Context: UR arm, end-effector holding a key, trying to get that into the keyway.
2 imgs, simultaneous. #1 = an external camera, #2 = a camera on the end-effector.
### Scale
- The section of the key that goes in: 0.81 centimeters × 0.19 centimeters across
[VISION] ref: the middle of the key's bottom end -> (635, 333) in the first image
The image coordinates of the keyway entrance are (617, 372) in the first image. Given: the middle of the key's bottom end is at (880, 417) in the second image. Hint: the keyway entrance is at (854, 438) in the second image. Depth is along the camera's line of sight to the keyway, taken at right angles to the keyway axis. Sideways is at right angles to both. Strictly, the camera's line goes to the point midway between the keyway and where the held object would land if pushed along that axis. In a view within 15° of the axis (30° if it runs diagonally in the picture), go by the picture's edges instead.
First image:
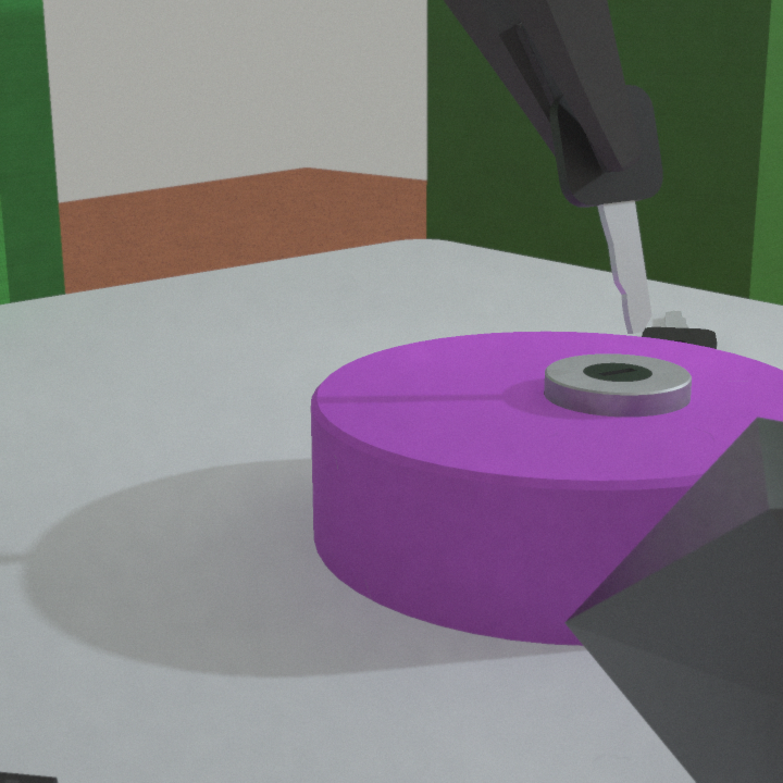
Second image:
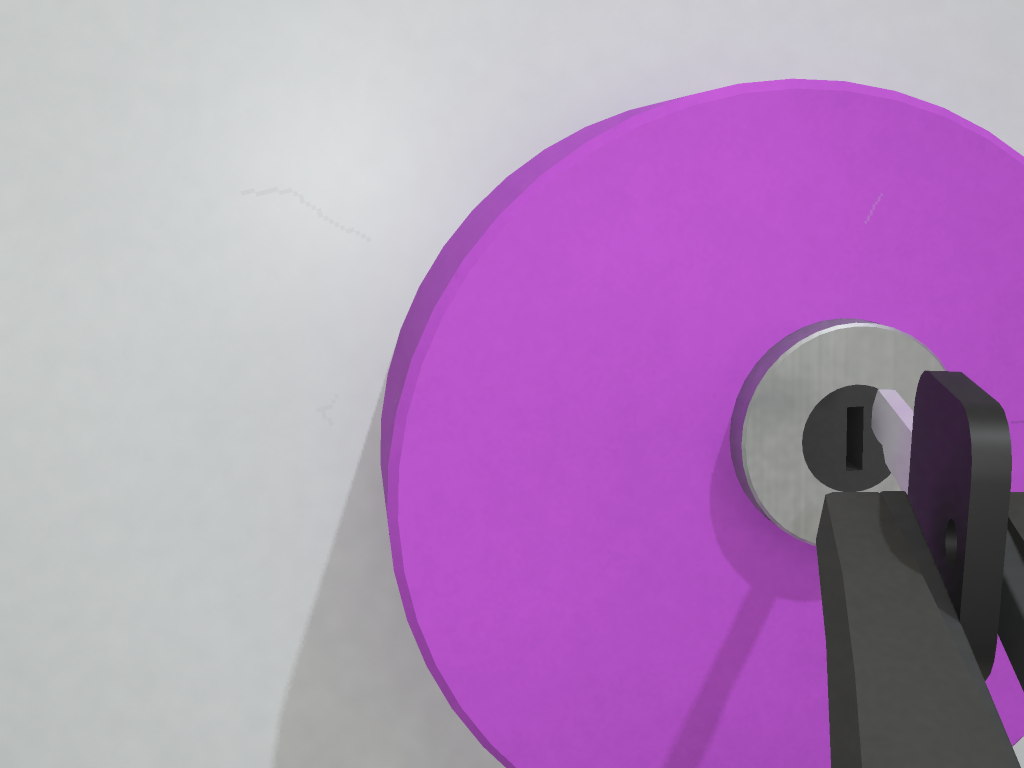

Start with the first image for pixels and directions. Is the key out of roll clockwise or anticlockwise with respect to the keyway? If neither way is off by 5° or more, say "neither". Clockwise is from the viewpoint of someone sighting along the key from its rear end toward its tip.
neither
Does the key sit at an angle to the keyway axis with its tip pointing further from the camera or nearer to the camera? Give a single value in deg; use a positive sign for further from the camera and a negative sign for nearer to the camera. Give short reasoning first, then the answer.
If it were straight, the key would be seen about 76° from end-on
It's seen about 89° from end-on
Its rear end leans 89 - 76 = 13° further from the camera, so its tip points nearer to the camera
Final answer: -13
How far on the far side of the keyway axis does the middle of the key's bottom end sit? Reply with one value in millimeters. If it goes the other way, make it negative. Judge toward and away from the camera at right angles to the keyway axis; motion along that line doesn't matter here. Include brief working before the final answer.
The first image: tip at (635, 333), keyway at (617, 372)
The second image: tip at (880, 417), keyway at (854, 438)
Let g be the gap along the axis, d the offset away from the first image's camera, and s the offset to the right in the first image
s ≈ 3.2 mm
In the first image it looks 8.2 mm out along the axis: 0.96 g + 0.27 d = 8.2
In the second image it looks 1.4 mm out along the axis: 0.47 g - 0.87 d + 0.15 s = 1.4
Solving: g = 7.7 mm, d = 3.1 mm
Final answer: +3.1
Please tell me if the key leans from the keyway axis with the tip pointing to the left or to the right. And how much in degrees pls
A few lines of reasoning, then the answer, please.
Tip at (635, 333)
30 mm back along its center line: (613, 187)
If it were straight, that would be at (642, 186)
The difference has a component of 29.3 px to the left
At about 5.05 px/mm, that's 29.3 / 5.05 = 5.8 mm
Its rear end leans asin(5.8 / 30) = 11° that way, so its tip points to the right
Final answer: 11° right
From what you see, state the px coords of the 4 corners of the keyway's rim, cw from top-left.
(597, 373), (630, 368), (637, 370), (604, 376)
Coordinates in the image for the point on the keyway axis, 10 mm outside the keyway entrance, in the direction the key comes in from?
(619, 324)
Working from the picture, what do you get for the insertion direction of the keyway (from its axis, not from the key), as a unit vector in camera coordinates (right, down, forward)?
[0.01, 0.96, 0.29]
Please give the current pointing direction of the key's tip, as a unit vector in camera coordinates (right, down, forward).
[0.16, 0.99, 0.04]
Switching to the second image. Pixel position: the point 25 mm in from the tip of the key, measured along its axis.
(920, 474)
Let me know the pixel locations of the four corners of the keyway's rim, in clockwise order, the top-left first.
(847, 407), (863, 406), (862, 469), (845, 471)
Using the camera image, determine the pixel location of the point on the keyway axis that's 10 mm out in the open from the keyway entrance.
(890, 457)
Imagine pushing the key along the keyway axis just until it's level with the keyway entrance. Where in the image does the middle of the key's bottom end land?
(852, 405)
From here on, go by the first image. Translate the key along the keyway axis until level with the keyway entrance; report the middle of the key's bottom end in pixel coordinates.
(633, 369)
